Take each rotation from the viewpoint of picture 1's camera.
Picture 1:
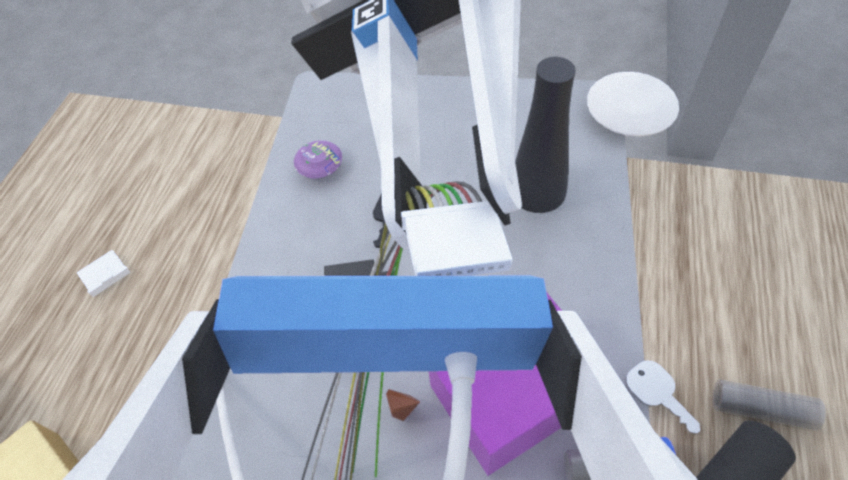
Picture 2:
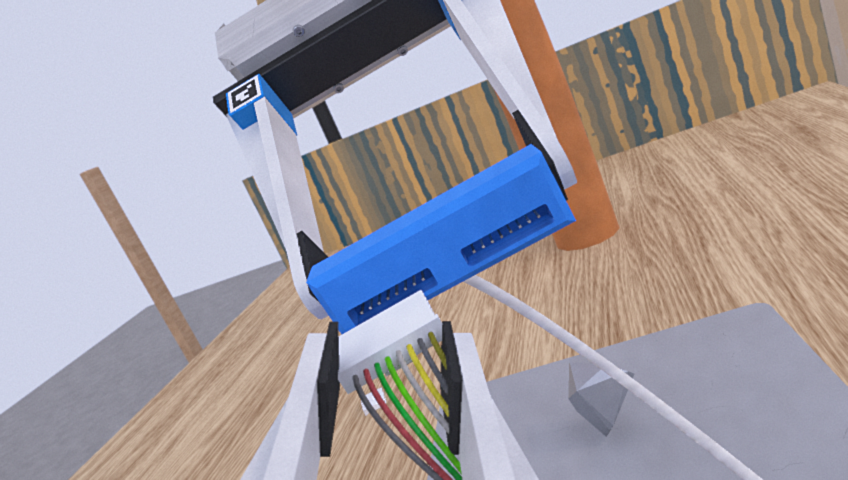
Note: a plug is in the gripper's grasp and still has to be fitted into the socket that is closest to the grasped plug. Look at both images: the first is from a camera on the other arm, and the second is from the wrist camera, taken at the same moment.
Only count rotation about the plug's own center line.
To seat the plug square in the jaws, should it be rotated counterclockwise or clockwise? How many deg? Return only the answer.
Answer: counterclockwise, 29°
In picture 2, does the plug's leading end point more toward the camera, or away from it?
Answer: away
